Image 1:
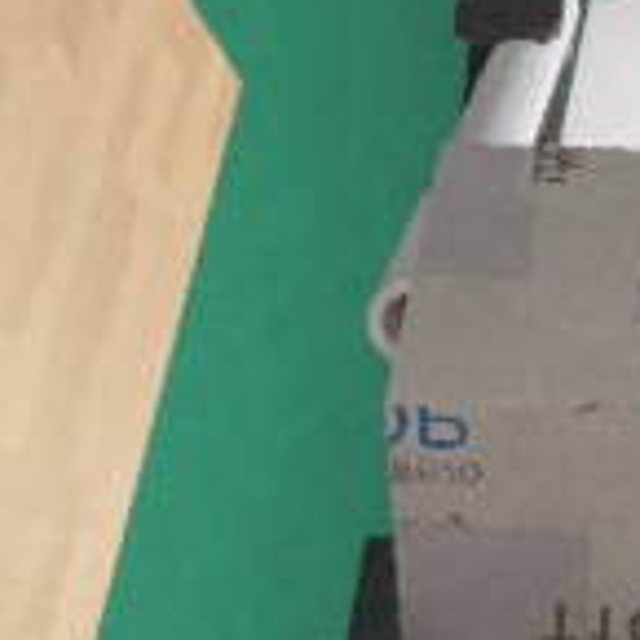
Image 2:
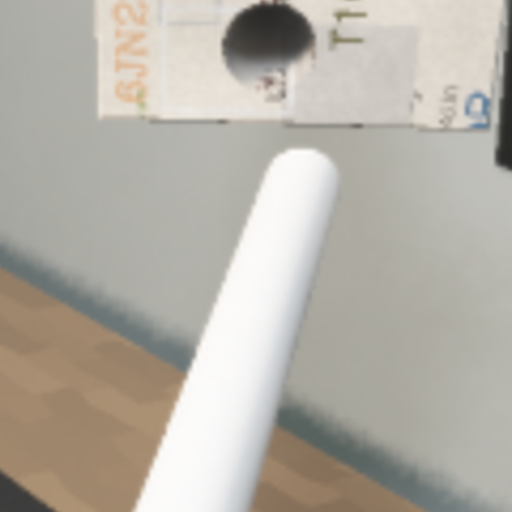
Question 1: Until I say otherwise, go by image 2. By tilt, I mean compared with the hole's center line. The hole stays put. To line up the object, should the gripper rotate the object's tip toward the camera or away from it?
Rotate the tip 3.8° toward the camera.
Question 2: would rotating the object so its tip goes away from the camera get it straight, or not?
no
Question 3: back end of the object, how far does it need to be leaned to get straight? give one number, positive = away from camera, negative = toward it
+3.8°
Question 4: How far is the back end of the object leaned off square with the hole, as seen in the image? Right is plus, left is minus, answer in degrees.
-8.0°
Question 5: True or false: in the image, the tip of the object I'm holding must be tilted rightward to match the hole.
False
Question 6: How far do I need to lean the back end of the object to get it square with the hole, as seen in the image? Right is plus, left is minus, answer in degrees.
8.0°
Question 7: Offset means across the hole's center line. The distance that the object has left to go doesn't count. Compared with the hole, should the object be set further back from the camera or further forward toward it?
Further forward
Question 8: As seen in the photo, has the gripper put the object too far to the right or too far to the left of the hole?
It has put it too far to the right.
